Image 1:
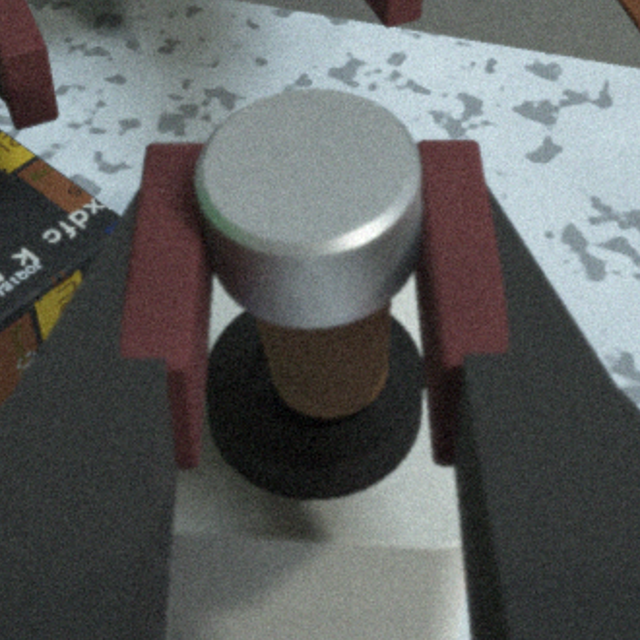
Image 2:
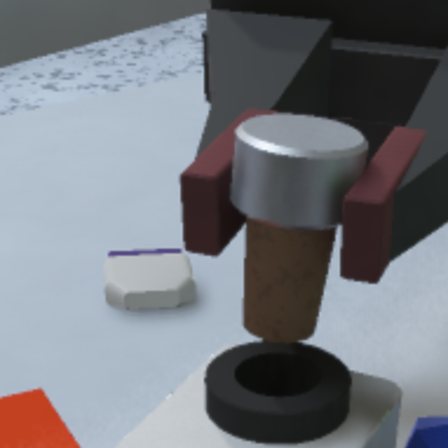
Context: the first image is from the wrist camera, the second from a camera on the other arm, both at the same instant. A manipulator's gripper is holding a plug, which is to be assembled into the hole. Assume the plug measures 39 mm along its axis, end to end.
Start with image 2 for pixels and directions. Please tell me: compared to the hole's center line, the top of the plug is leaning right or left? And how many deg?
right, 4.6°
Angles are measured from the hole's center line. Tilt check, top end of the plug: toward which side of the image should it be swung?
Left
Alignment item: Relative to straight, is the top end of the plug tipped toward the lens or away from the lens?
The top end is tipped 1.8° away from the lens.
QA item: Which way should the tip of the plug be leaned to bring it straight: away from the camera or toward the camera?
The tip should be leaned 1.8° away from the camera.
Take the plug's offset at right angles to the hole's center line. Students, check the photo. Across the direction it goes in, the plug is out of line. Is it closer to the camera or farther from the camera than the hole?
Farther
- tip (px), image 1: (329, 366)
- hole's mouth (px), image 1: (314, 372)
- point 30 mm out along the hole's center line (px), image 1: (313, 219)
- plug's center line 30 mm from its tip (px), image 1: (312, 215)
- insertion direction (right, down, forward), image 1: [0.00, 0.76, 0.66]
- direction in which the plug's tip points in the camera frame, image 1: [0.06, 0.71, 0.70]
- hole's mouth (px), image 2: (278, 374)
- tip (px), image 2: (278, 326)
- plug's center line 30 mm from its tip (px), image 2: (296, 179)
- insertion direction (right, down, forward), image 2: [0.00, 0.81, 0.59]
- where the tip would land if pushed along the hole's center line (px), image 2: (277, 360)
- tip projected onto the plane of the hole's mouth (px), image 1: (329, 403)
